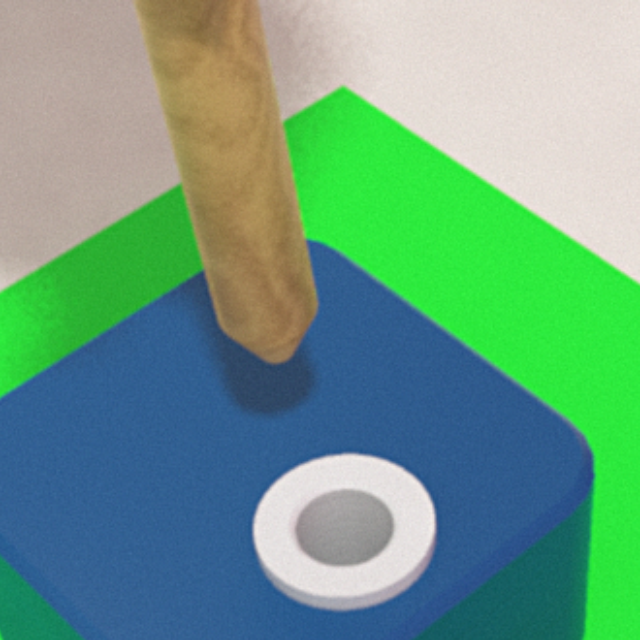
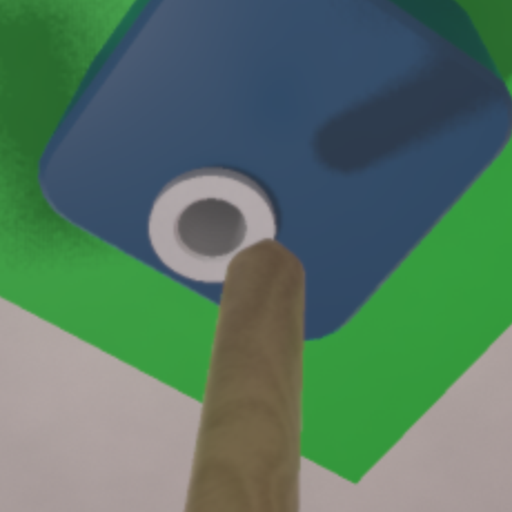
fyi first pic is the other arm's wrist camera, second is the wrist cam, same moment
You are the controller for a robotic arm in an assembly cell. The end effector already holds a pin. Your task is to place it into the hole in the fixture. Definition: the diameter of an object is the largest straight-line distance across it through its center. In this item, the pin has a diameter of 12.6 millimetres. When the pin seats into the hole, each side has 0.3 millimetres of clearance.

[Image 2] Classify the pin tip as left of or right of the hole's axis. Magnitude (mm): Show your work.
Tip at (268, 249), hole at (212, 230)
Gap along the axis ≈ 19.4 mm
Pushed straight in, it lands at (271, 184)
Its miss has a component of 54.3 px right
Scale that way ≈ 5.28 px/mm
Offset = 54.3 / 5.28 = 10.3 mm
=> right, 10.3 mm

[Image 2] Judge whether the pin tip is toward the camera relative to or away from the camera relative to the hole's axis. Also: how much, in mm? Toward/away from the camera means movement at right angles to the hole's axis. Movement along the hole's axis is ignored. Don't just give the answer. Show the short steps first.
Image 2: tip at (268, 249), hole at (212, 230)
Image 1: tip at (277, 350), hole at (344, 523)
Let g be the gap along the axis, d the offset away from image 2's camera, and s the offset to the right in image 2
s ≈ 10.3 mm
In image 2 it looks 2.0 mm out along the axis: 0.59 g + 0.81 d - 0.04 s = 2.0
In image 1 it looks 23.0 mm out along the axis: 0.63 g - 0.32 d + 0.71 s = 23.0
Solving: g = 19.3 mm, d = -11.1 mm
=> toward, 11.1 mm

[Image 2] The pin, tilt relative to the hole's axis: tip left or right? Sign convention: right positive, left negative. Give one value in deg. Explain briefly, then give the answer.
Tip at (268, 249)
30 mm back along its center line: (254, 384)
If it were straight, that would be at (261, 392)
The difference has a component of 8.0 px left
At about 7.56 px/mm, that's 8.0 / 7.56 = 1.1 mm
Its rear end leans asin(1.1 / 30) = 2° that way, so its tip points right
=> +2

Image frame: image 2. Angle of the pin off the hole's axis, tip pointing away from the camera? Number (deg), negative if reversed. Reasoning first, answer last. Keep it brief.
If it were straight, the pin would be seen about 37° from end-on
It's seen about 34° from end-on
Its rear end leans 37 - 34 = 3° toward the camera, so its tip points away from the camera
=> +3
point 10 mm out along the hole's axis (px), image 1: (338, 474)
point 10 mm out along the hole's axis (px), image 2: (206, 263)
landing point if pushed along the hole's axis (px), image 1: (292, 449)
